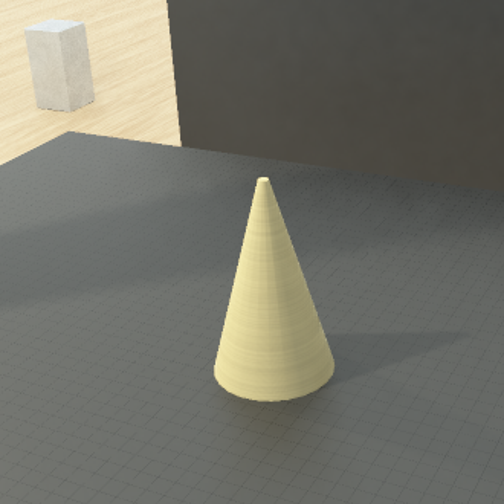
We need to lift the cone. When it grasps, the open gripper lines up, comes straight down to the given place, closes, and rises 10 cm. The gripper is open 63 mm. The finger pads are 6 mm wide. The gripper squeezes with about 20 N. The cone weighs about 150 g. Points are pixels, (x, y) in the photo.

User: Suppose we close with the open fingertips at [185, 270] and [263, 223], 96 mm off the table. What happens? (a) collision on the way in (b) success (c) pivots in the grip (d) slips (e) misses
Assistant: a
